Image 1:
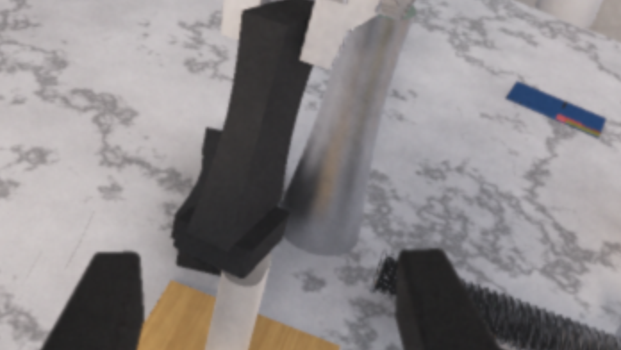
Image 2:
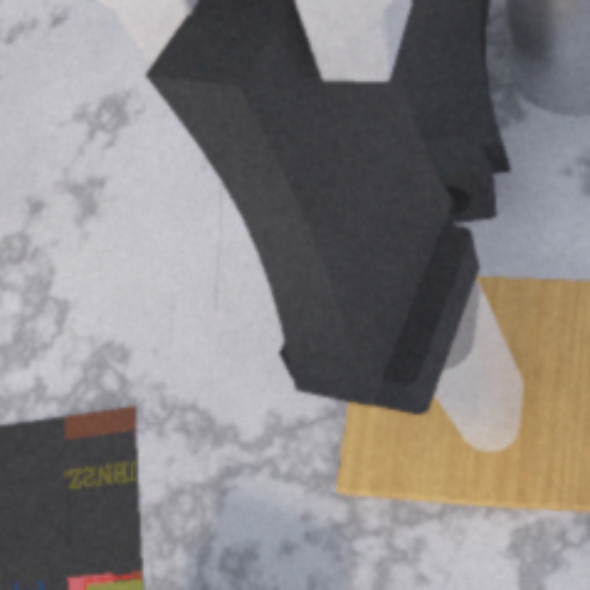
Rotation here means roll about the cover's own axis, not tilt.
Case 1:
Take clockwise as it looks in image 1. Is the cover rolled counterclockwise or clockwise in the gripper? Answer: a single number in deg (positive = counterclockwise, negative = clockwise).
-8
